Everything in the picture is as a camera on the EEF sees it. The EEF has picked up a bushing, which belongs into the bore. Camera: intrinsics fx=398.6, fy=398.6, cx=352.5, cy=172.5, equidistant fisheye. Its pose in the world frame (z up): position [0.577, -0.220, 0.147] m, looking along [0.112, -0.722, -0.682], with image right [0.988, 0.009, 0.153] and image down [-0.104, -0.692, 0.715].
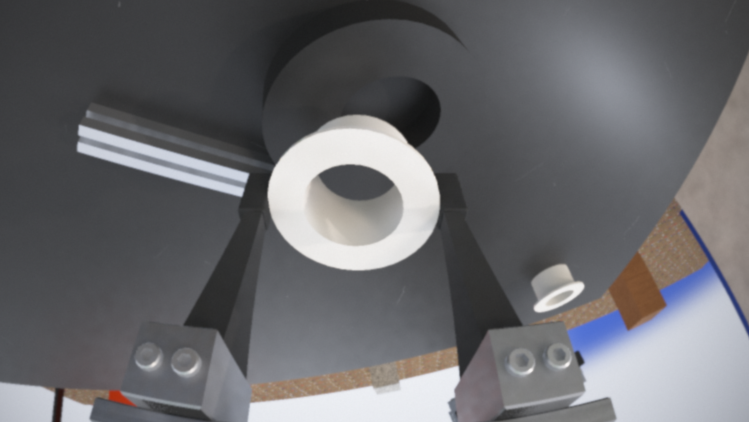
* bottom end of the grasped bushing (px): [358, 165]
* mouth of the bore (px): [391, 120]
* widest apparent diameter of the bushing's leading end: 108 px
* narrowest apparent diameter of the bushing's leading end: 93 px
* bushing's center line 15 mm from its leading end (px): [355, 188]
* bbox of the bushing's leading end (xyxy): [304, 115, 412, 209]
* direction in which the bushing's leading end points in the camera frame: [0.08, -0.51, 0.85]

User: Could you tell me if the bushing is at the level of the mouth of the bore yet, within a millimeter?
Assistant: no
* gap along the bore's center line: 17.8 mm
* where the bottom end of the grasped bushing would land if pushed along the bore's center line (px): [350, 132]

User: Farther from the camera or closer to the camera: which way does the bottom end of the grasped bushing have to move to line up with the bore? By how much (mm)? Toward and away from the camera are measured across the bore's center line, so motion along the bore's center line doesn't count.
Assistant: 0.3 mm closer

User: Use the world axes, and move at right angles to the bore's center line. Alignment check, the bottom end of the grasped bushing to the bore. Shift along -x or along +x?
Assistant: +x

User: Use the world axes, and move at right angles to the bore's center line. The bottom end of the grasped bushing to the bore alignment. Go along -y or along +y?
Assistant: +y

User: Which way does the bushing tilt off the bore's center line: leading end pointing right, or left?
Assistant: right

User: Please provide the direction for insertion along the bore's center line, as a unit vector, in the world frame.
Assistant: [0.00, 0.00, -1.00]

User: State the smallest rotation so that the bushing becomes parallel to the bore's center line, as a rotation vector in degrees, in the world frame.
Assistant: [15, 13, 0]

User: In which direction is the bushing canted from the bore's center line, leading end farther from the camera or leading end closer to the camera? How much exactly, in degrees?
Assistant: 18.2° farther
